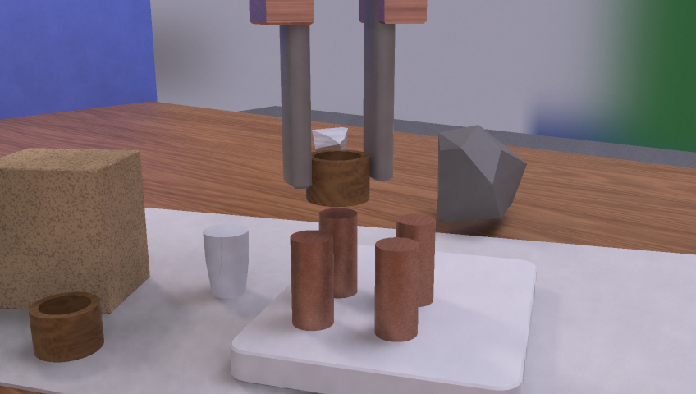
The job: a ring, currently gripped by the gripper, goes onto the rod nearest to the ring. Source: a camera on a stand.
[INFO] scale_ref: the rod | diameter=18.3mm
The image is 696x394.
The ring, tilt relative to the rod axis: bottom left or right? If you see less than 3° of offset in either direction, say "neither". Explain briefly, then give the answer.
Bottom at (338, 198)
20 mm back along its center line: (337, 156)
If it were straight, that would be at (337, 156)
The difference has a component of 0.1 px right
At about 2.17 px/mm, that's 0.1 / 2.17 = 0.0 mm
Its rear end leans asin(0.0 / 20) = 0° that way
Answer: neither
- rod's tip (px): (338, 213)
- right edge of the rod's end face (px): (357, 213)
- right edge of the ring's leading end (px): (369, 198)
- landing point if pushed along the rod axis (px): (338, 214)
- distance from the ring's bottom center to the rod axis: 1.4 mm
